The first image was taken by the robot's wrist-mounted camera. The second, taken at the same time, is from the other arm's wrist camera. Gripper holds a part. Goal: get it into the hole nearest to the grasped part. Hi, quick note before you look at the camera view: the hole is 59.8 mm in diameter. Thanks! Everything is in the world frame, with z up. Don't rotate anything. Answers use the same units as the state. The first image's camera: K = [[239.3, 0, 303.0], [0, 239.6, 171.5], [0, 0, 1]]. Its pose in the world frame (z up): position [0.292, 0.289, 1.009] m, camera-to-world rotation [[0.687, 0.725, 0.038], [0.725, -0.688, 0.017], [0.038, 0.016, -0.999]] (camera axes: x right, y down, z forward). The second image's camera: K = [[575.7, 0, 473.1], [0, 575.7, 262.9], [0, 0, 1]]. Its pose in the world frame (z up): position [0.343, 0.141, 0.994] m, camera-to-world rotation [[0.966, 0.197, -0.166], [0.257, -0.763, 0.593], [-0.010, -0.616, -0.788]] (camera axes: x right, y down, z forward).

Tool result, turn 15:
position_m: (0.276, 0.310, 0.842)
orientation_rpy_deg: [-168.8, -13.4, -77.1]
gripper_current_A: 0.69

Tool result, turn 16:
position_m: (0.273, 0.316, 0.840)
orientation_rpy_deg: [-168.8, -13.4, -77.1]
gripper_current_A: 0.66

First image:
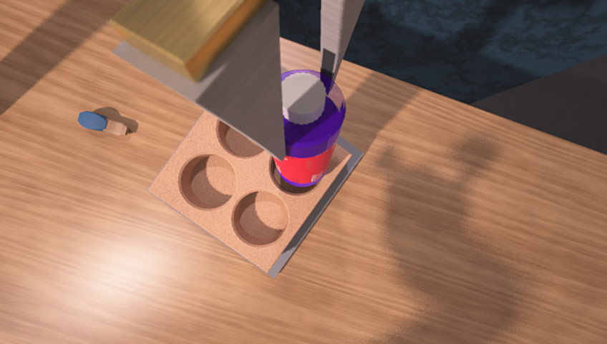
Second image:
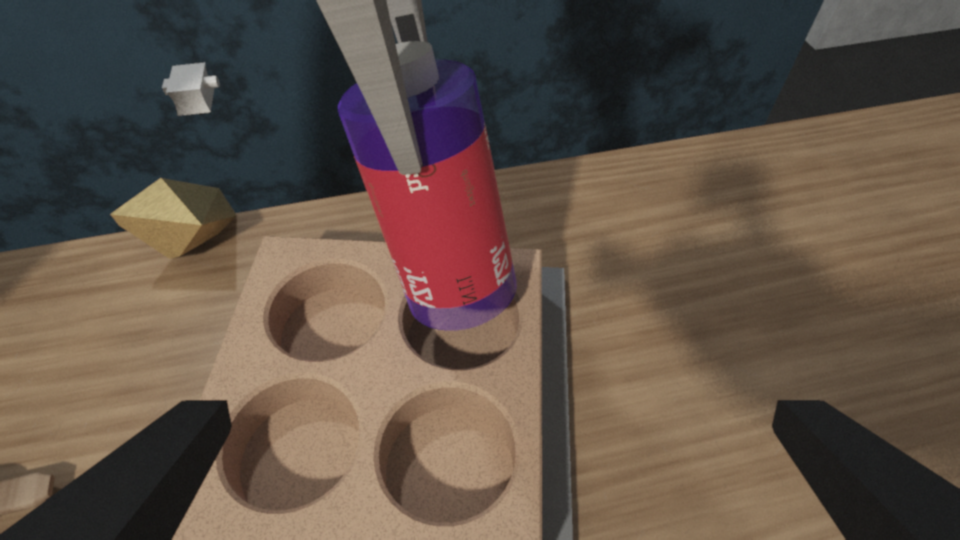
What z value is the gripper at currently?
0.840
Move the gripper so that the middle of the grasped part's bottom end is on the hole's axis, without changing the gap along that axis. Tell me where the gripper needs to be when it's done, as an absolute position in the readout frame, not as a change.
(0.273, 0.309, 0.840)
